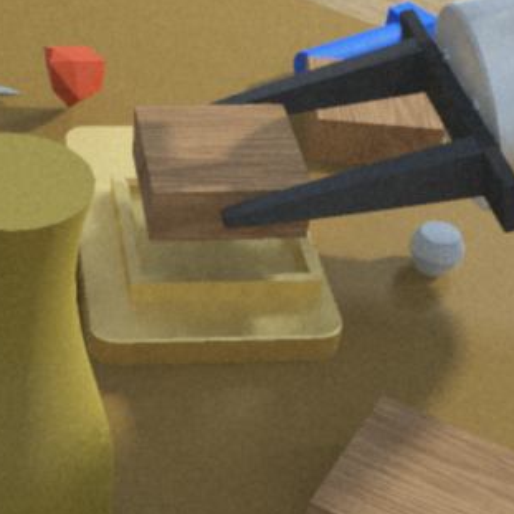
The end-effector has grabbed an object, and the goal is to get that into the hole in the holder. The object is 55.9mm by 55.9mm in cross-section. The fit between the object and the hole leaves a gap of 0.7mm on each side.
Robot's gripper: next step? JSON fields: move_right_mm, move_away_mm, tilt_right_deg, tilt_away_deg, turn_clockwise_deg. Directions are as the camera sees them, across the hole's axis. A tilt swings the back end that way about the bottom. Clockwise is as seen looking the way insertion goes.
{"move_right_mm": 0.3, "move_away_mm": 0.1, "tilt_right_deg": 1, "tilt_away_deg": 1, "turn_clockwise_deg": 0}
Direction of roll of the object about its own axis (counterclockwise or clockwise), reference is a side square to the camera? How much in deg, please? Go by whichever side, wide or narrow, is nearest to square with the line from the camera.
13 degrees counterclockwise
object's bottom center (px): (216, 194)
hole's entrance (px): (213, 223)
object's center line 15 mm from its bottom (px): (220, 159)
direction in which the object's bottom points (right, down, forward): [-0.08, 0.76, 0.65]
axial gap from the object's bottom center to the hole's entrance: 13.3 mm
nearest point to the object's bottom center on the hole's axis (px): (217, 194)
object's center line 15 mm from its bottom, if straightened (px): (220, 159)
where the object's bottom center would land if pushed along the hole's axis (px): (212, 223)
